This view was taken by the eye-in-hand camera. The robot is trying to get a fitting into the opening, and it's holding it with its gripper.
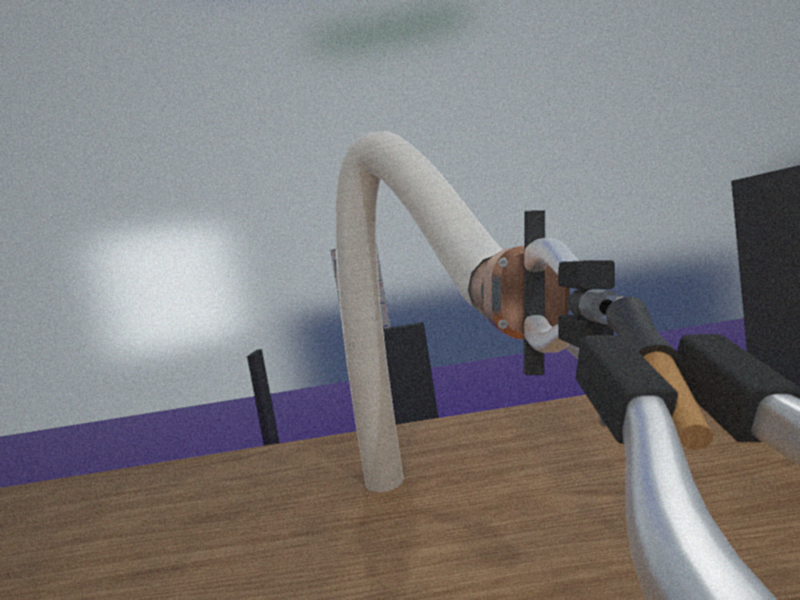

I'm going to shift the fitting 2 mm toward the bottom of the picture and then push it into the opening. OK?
Not yet. Swing the fitting's back end 18° toward the top of the picture and 11° away from the viewer, pivoting on its tip. Then make that move, and guide it straight in.
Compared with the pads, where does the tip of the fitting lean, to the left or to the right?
Right
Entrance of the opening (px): [606, 307]
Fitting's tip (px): [621, 304]
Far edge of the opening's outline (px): [614, 308]
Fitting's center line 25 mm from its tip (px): [638, 335]
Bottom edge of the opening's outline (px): [605, 315]
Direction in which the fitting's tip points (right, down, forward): [0.23, -0.34, 0.91]
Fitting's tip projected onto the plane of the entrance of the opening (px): [607, 302]
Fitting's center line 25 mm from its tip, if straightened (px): [662, 311]
